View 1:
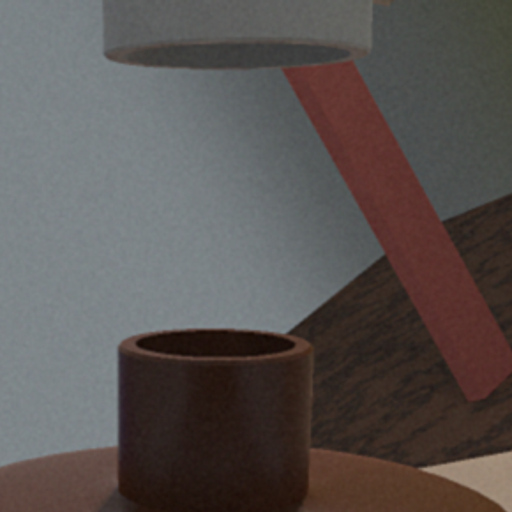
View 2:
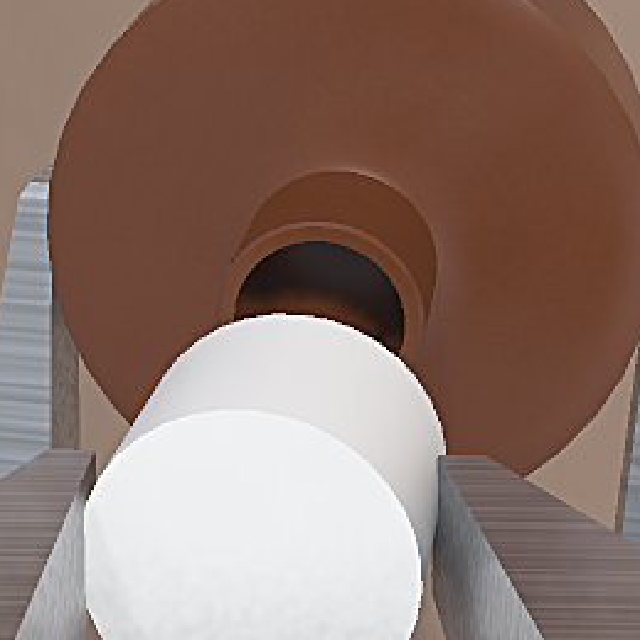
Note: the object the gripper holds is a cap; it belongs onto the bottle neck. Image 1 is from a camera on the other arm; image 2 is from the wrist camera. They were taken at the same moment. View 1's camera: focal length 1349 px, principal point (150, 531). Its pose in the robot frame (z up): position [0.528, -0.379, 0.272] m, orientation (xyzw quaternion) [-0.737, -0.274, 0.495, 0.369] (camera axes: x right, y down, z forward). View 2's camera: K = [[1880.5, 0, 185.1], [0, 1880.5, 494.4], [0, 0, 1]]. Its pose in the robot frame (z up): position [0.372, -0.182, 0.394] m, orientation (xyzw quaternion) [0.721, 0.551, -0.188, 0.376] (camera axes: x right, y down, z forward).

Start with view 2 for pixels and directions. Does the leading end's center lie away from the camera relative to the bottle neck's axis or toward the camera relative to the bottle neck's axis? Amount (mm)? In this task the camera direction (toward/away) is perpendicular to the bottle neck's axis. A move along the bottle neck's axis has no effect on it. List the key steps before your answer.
View 2: leading end at (292, 459), bottle neck at (319, 322)
View 1: leading end at (236, 56), bottle neck at (215, 343)
Let g be the gap along the axis, d the offset away from view 2's camera, and s the offset to the right in view 2
s ≈ 1.8 mm
In view 2 it looks 12.5 mm out along the axis: 0.41 g + 0.91 d - 0.01 s = 12.5
In view 1 it looks 29.9 mm out along the axis: 0.99 g - 0.16 d - 0.04 s = 29.9
Solving: g = 30.3 mm, d = 0.1 mm
So: away, 0.1 mm
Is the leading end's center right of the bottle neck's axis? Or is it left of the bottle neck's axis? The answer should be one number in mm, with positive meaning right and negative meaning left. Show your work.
Leading end at (292, 459), bottle neck at (319, 322)
Gap along the axis ≈ 30.4 mm
Pushed straight on, it lands at (335, 329)
Its miss has a component of 17.5 px right
Scale that way ≈ 9.51 px/mm
Offset = 17.5 / 9.51 = 1.8 mm
So: 1.8
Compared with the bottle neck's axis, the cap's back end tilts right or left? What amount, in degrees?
left, 2°
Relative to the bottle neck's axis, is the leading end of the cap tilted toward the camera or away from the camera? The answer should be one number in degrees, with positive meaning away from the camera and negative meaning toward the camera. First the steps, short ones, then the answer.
If it were straight, the cap would be seen about 28° from end-on
It's seen about 24° from end-on
Its back end leans 28 - 24 = 4° toward the camera, so its leading end points away from the camera
So: 4
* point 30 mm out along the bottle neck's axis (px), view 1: (219, 60)
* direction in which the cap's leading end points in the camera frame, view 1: [0.01, 0.97, 0.23]
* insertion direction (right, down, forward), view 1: [0.00, 0.95, 0.30]
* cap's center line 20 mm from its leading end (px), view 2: (254, 552)
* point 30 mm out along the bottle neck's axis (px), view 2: (274, 448)
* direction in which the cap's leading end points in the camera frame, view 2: [0.21, -0.40, 0.89]
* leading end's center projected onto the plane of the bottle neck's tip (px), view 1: (230, 344)
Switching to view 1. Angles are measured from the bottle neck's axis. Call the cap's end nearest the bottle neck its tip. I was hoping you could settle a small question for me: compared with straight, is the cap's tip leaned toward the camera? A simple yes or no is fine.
Yes
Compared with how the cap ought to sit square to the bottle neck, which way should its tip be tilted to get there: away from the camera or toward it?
Away from the camera
